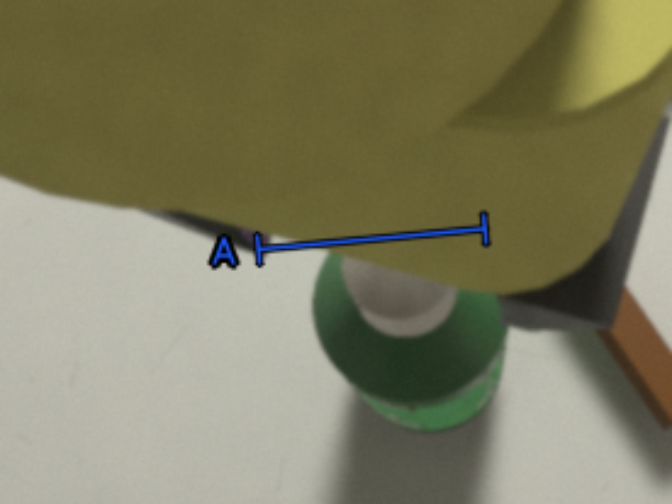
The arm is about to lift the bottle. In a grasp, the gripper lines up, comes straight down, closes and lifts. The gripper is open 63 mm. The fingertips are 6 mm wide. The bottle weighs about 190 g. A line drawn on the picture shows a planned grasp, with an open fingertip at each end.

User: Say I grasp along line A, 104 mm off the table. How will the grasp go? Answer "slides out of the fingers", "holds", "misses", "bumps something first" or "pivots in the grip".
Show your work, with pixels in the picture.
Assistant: Open fingertips: (258, 249) and (484, 228)
Way in: clear.
The fingers overlap it by 23 mm from their tips.
They meet a corner or a slope.
That's too steep for friction to hold.
Answer: slides out of the fingers
